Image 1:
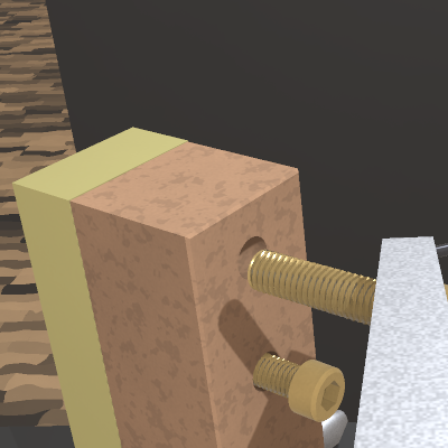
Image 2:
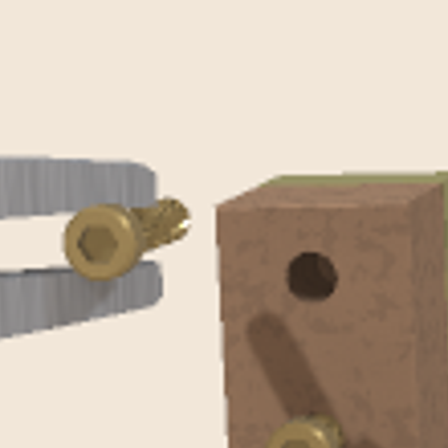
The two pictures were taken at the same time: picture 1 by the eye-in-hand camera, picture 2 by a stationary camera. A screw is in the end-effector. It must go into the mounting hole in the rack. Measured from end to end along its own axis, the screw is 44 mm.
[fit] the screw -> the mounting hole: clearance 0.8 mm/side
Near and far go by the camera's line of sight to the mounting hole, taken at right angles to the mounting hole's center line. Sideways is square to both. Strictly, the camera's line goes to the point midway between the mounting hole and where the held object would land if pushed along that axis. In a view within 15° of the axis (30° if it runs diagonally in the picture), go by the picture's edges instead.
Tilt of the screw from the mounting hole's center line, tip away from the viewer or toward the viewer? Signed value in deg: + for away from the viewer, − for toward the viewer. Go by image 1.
1

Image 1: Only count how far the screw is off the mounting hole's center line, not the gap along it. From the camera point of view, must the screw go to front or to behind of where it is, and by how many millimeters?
To behind, 24.3 mm

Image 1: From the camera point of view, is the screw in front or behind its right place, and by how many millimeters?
In front, 24.3 mm
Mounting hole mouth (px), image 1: (252, 257)
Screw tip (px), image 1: (260, 269)
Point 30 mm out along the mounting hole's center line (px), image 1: (367, 293)
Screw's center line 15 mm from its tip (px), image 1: (325, 288)
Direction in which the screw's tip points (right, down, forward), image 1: [-0.83, -0.19, 0.52]
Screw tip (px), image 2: (169, 219)
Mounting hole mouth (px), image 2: (311, 277)
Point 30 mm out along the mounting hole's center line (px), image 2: (273, 300)
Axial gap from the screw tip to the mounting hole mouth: 20.9 mm
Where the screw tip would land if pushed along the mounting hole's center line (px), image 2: (200, 206)
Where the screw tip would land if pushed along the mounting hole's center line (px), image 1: (177, 243)
